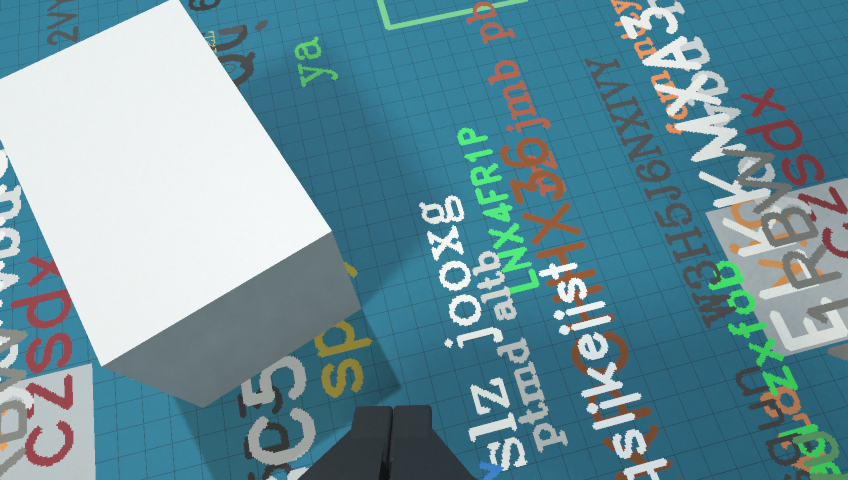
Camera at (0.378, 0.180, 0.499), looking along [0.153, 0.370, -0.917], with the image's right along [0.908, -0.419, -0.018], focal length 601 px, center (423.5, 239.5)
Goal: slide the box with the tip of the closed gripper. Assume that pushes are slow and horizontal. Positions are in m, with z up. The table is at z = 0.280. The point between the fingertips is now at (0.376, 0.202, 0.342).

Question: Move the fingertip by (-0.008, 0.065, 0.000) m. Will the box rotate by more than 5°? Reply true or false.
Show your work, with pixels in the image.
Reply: The push goes from (393, 418) to (280, 220).
In the image, it goes mostly up.
The center of mass is at (190, 210). Projected to the push's height, it's at (158, 172).
The push's line passes right of the center of mass.
Pushing up, right of the center of mass, turns it counterclockwise.
Answer: true

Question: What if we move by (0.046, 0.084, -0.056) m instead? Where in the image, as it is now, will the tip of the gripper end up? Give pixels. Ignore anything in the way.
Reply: (423, 190)
